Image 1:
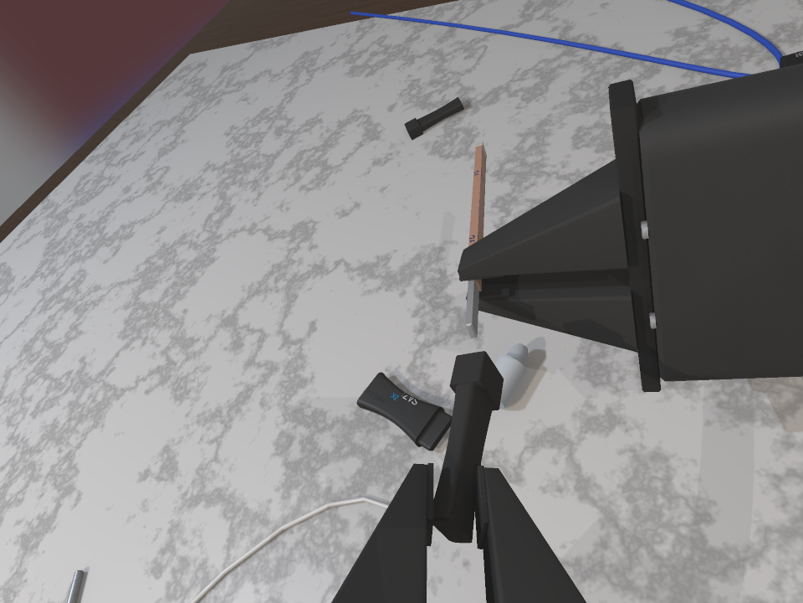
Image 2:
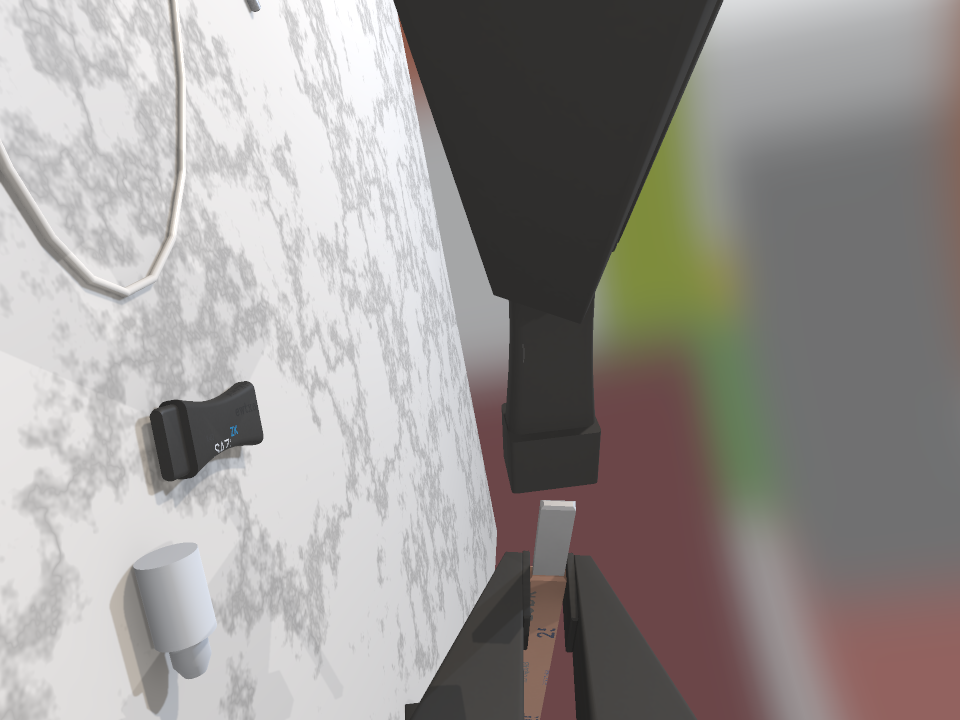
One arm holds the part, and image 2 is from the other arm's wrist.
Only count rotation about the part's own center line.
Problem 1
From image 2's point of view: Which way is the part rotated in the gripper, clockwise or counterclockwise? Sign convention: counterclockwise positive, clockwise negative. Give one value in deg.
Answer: 31
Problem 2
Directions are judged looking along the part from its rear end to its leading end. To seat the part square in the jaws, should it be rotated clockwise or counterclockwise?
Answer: clockwise
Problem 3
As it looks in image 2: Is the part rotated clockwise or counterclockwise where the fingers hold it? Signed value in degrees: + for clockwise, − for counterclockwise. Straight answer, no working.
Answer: -31
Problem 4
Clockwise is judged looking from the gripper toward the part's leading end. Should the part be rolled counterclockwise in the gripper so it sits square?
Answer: no
